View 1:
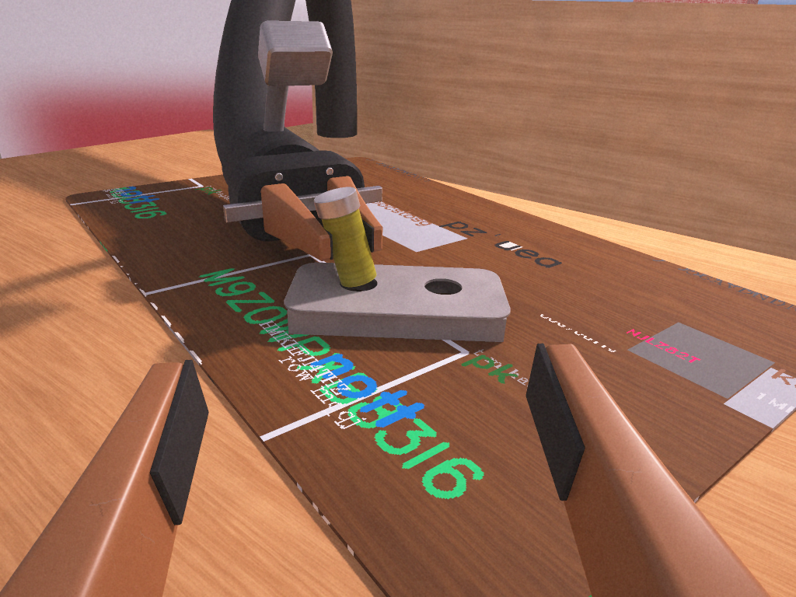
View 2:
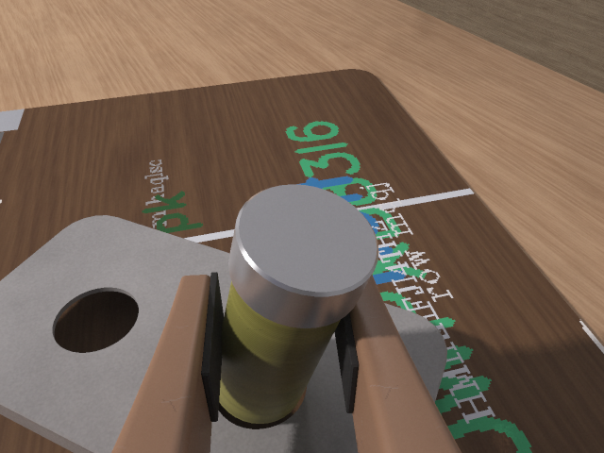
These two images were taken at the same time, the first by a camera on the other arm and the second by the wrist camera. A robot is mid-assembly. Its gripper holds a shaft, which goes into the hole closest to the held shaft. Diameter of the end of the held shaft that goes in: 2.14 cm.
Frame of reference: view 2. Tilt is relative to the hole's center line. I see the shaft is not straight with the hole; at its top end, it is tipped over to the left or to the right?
It is tipped to the right.

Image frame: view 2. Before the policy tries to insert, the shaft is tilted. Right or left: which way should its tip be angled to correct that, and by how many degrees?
Right, 12.4 degrees

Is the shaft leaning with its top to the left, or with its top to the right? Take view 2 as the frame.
Top to the right

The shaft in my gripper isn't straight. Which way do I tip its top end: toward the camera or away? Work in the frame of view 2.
Away from the camera.
